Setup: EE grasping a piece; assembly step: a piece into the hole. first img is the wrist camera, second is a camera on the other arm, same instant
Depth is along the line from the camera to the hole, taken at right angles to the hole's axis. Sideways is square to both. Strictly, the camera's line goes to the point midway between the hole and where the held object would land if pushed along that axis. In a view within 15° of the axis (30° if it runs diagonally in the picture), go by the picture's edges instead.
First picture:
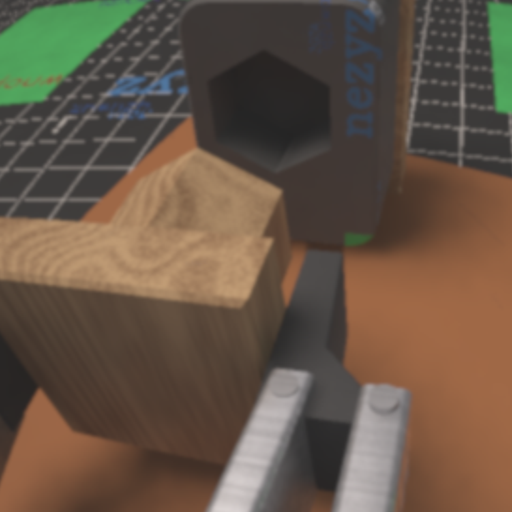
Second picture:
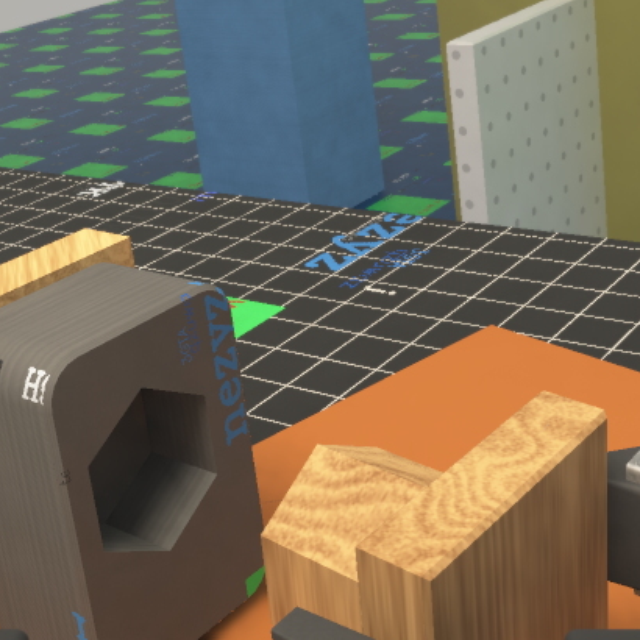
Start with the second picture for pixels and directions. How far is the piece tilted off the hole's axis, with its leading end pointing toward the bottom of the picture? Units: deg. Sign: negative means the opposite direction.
-3.9
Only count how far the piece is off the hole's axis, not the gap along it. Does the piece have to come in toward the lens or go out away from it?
in
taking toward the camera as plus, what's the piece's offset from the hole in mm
-1.4 mm
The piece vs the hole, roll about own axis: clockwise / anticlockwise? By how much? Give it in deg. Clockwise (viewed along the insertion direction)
Anticlockwise, 1.3 deg
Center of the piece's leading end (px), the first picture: (215, 219)
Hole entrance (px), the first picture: (269, 114)
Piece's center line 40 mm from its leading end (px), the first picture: (146, 358)
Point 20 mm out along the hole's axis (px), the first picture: (247, 151)
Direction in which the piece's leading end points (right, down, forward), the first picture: [0.18, -0.80, 0.57]
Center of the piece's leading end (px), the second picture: (325, 532)
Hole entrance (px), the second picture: (156, 470)
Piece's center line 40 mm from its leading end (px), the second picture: (498, 611)
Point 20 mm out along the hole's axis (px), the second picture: (221, 494)
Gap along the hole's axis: 47.4 mm
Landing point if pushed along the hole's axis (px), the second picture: (159, 473)
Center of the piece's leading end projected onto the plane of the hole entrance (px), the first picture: (272, 117)
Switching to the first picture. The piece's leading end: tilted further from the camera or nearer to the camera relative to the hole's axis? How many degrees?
Nearer, 4.1 deg
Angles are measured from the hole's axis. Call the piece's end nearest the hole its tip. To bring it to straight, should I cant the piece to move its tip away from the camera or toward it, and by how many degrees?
Tip away from the camera, 4.1°
